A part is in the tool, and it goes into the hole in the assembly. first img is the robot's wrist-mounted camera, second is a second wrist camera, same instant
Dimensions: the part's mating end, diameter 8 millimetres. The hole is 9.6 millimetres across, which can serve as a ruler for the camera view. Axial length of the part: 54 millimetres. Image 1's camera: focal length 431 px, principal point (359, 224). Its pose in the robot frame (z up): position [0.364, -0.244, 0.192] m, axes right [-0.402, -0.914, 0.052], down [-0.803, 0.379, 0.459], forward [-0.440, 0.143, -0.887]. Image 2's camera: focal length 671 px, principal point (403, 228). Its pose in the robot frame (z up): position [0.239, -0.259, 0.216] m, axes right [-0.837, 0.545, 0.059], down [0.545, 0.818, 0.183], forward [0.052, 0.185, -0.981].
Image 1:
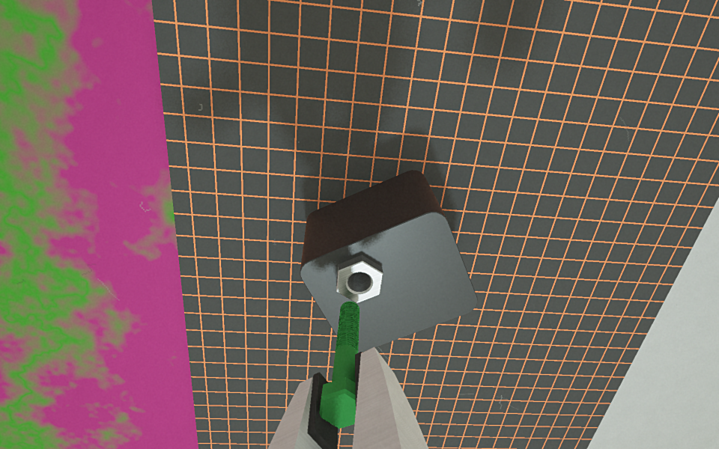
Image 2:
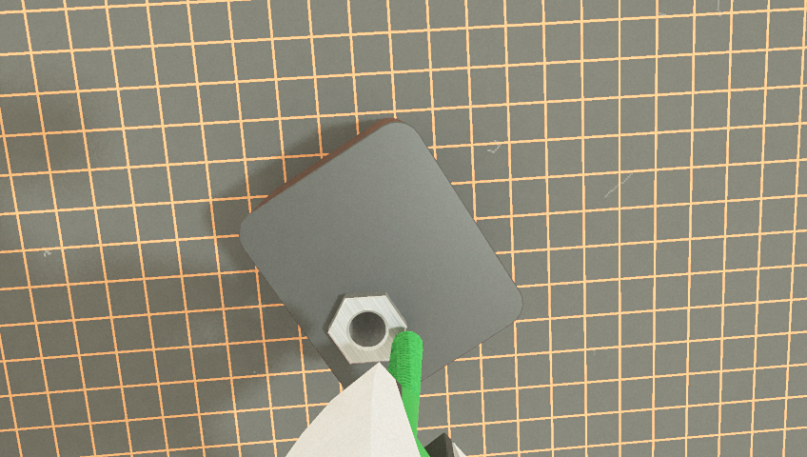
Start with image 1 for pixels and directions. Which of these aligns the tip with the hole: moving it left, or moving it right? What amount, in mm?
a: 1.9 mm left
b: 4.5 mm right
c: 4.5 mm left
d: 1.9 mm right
b

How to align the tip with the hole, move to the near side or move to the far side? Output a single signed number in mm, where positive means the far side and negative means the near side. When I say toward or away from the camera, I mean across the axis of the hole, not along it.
-9.3

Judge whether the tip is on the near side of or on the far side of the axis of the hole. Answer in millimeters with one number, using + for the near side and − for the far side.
-9.3

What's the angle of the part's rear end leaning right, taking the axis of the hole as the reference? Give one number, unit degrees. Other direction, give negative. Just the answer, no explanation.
-4

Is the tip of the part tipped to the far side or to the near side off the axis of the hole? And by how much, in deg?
8° to the far side
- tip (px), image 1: (350, 309)
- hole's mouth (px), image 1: (359, 283)
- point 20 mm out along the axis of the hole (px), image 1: (362, 315)
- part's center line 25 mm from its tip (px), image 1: (347, 347)
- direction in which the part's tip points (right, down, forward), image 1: [0.02, -0.34, 0.94]
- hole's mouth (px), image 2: (367, 330)
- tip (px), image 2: (407, 344)
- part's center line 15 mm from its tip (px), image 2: (404, 373)
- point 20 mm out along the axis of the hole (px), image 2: (368, 359)
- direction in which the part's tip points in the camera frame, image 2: [0.06, -0.27, 0.96]
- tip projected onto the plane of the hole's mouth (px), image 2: (406, 338)
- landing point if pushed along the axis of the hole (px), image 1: (349, 302)

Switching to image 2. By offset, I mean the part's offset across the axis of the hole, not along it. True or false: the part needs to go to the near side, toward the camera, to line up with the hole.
True
